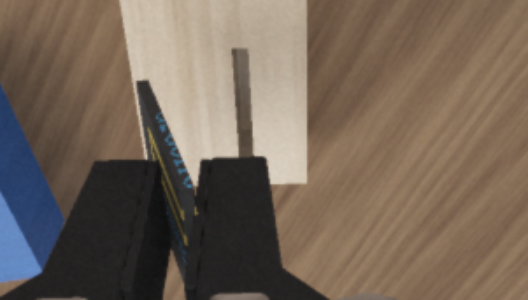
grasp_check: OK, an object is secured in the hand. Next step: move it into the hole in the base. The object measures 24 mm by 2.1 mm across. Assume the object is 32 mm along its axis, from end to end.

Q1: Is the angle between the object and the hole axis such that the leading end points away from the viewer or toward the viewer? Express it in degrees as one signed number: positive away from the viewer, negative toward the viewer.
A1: 4

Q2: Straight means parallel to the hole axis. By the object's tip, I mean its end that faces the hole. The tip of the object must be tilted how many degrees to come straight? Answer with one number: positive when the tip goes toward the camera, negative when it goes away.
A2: +4°

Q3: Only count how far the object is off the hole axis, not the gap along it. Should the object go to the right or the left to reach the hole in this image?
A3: The right

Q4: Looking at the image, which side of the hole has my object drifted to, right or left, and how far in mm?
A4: Left, 15.5 mm

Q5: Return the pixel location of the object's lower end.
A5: (150, 141)

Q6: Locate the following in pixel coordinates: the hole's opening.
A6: (243, 109)

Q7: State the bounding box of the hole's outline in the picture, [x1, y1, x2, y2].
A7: [231, 47, 254, 164]

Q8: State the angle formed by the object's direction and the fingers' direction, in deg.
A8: 18°

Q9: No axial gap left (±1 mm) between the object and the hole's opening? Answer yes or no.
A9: no

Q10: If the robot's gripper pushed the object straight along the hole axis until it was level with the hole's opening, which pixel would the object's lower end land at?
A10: (159, 106)
